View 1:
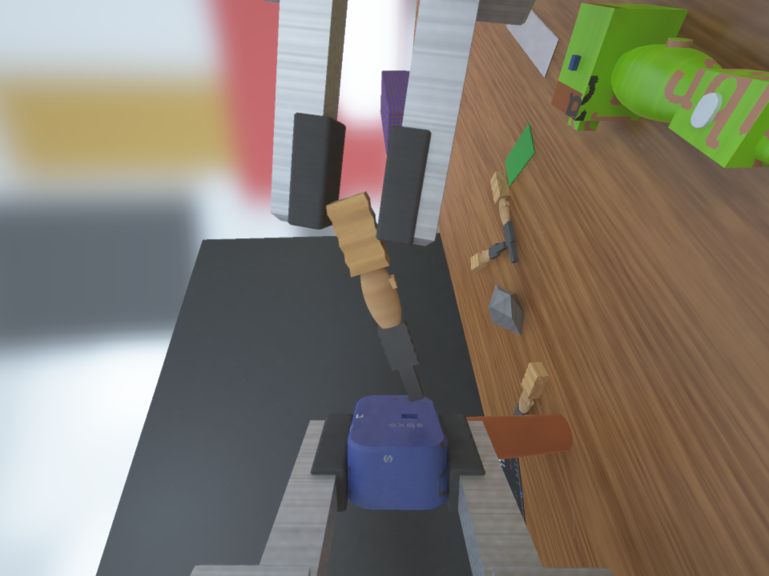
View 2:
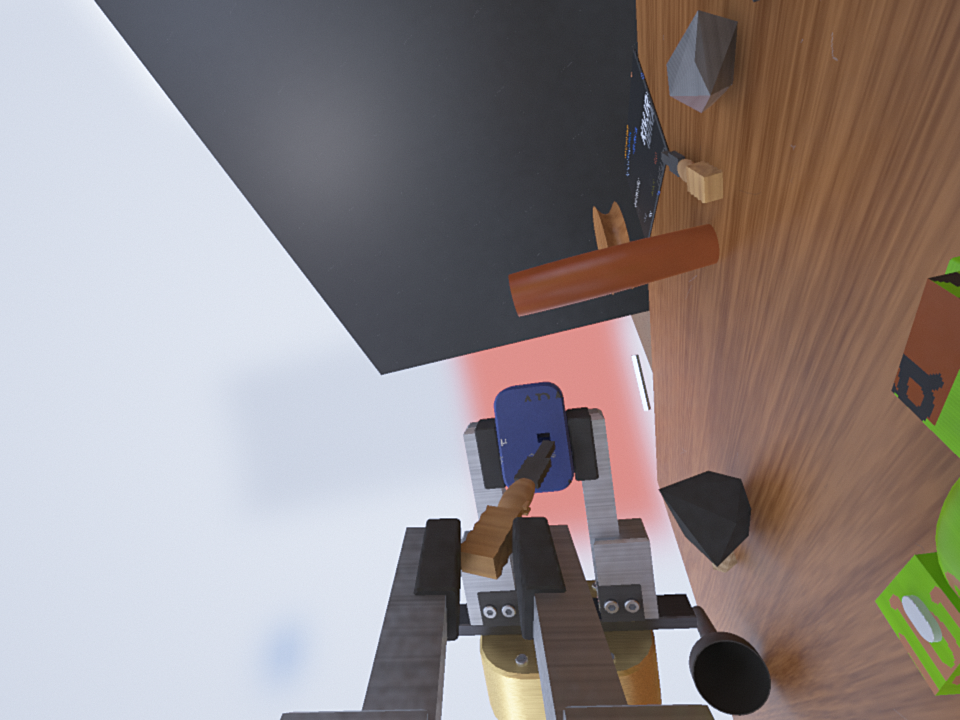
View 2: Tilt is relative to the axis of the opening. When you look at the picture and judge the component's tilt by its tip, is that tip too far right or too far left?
The tip is too far right.
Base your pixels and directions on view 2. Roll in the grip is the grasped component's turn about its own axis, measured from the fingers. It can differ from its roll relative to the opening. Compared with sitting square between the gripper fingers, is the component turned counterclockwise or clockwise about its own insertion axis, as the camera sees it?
Counterclockwise
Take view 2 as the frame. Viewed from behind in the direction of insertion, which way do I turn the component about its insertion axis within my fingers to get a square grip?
Clockwise
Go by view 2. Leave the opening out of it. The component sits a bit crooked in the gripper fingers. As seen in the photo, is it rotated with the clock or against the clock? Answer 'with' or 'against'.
against
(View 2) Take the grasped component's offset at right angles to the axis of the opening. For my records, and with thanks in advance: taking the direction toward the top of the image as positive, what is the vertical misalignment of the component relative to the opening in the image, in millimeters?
-1.3 mm
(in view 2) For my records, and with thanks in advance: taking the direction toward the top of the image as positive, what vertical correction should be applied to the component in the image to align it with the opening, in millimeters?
+1.3 mm
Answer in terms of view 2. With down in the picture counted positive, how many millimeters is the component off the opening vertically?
1.3 mm
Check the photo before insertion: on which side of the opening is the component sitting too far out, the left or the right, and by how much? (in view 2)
The right, 2.4 mm
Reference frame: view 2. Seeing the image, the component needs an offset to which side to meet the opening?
The left
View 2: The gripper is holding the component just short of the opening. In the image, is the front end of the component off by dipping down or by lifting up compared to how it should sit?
up
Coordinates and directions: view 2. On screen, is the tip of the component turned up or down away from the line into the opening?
up
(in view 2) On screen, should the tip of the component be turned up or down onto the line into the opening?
down
